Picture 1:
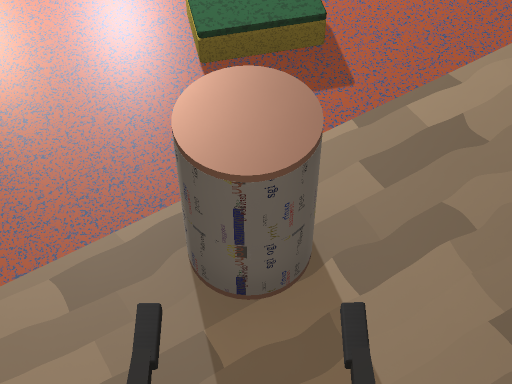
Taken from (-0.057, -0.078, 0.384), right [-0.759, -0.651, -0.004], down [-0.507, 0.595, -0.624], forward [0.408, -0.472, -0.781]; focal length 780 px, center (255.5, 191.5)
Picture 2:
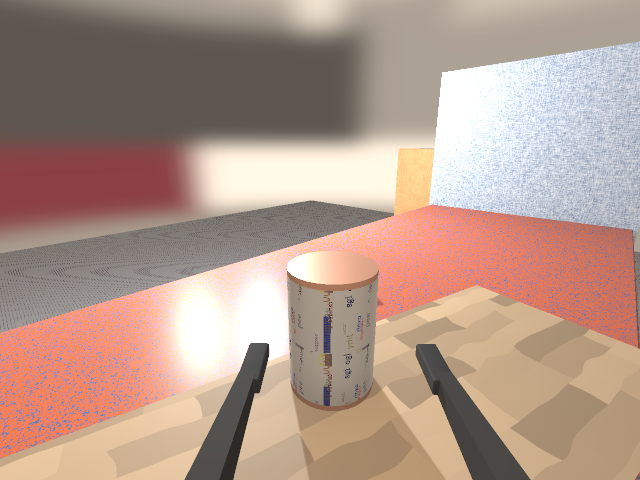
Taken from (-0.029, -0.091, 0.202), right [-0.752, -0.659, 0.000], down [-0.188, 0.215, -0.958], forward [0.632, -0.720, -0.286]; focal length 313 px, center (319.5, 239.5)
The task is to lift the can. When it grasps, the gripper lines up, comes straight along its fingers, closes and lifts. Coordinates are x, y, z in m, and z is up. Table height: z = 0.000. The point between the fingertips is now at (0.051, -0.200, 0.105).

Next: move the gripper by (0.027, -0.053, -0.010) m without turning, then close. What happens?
The fingers miss it, and close on air.
